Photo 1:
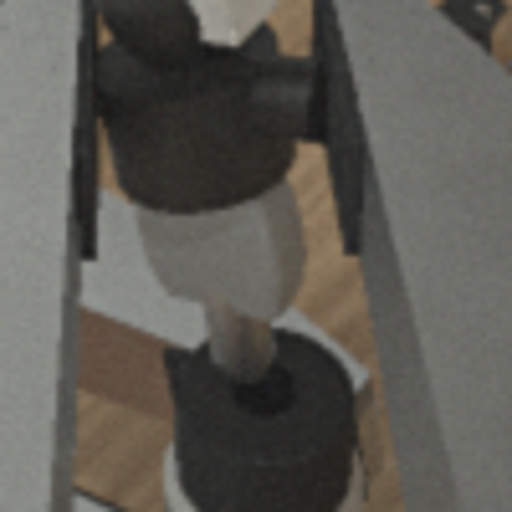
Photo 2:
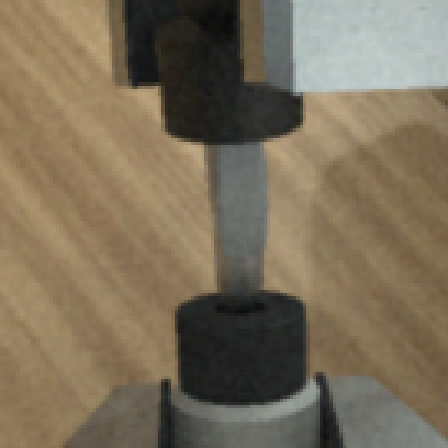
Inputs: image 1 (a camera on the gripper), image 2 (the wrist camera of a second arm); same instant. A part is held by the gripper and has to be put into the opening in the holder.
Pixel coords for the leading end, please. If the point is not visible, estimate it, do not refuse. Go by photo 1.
[248, 373]

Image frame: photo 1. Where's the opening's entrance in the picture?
[263, 389]

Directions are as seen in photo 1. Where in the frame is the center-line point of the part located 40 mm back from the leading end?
[183, 52]

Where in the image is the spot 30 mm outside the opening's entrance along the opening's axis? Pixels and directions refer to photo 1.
[265, 171]

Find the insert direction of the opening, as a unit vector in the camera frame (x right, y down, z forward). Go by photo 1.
[0.05, 0.88, 0.48]

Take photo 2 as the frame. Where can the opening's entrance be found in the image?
[240, 307]

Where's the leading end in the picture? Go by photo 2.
[240, 302]

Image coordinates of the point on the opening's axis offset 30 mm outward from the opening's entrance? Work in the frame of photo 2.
[230, 103]

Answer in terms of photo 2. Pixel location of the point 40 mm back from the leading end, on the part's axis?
[229, 25]

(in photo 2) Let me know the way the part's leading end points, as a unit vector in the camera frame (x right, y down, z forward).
[0.06, 0.89, 0.46]

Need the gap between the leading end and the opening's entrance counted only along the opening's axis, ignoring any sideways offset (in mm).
1.3 mm

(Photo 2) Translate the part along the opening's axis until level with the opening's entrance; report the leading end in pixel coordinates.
[241, 311]

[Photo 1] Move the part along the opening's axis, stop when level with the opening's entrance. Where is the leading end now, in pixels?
[248, 381]

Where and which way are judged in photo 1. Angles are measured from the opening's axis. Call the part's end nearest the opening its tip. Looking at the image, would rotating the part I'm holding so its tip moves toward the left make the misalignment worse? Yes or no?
No

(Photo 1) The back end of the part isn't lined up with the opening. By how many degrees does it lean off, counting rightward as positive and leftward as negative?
-9°

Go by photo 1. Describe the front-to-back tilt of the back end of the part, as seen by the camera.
Leaning away from the camera

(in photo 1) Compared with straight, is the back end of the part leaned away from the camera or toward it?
Away from the camera

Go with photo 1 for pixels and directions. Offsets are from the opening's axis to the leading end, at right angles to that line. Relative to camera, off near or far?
Far

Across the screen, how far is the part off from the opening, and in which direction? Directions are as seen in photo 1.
1.7 mm to the left

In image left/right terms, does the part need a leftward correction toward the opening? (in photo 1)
No
